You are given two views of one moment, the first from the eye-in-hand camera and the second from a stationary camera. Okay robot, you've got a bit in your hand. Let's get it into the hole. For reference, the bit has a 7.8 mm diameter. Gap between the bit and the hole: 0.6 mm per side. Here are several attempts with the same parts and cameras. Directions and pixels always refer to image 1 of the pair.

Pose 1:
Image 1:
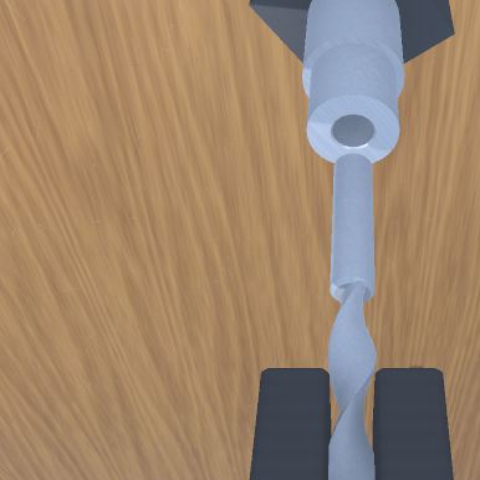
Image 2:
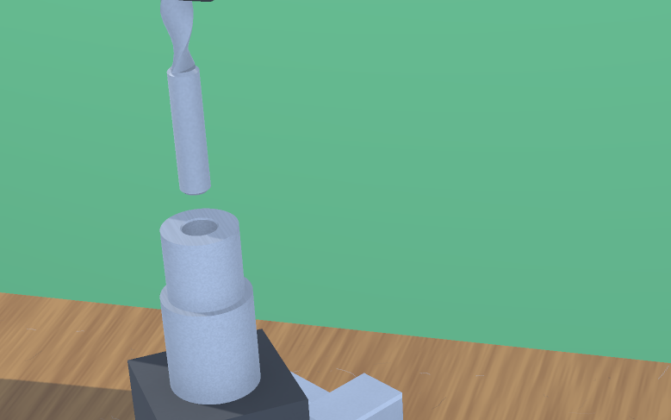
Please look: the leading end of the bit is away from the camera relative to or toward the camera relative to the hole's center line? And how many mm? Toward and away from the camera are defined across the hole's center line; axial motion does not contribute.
0.0 mm
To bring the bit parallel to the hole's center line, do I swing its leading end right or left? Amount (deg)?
0.0°
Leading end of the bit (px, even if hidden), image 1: [353, 165]
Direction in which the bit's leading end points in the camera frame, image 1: [0.00, -0.70, 0.71]
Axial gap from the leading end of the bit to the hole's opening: 10.4 mm

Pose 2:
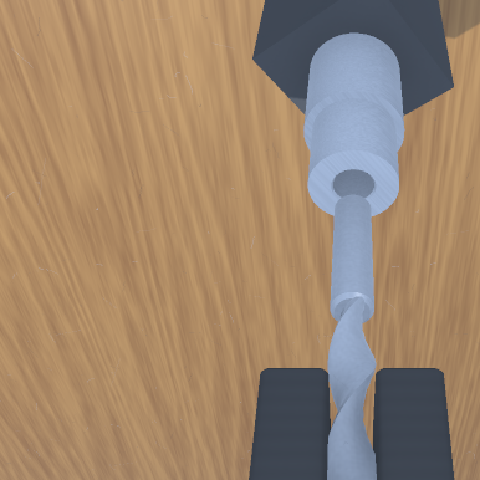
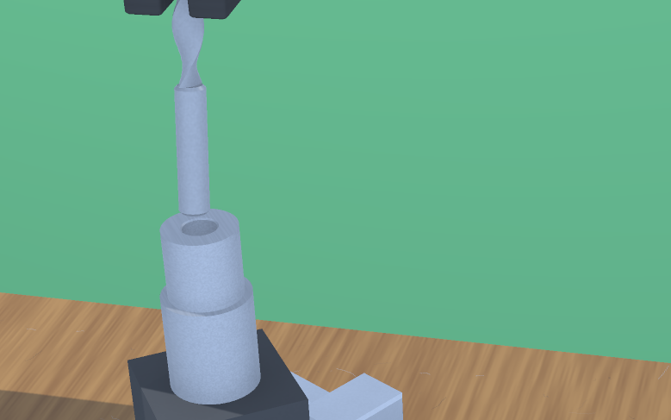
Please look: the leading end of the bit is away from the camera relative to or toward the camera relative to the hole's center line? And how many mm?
Away, 1.8 mm
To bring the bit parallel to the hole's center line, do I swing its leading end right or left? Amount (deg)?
Right, 0.2°
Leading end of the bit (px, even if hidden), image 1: [352, 208]
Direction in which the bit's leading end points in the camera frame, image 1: [0.00, -0.54, 0.84]
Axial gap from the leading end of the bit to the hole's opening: 4.9 mm
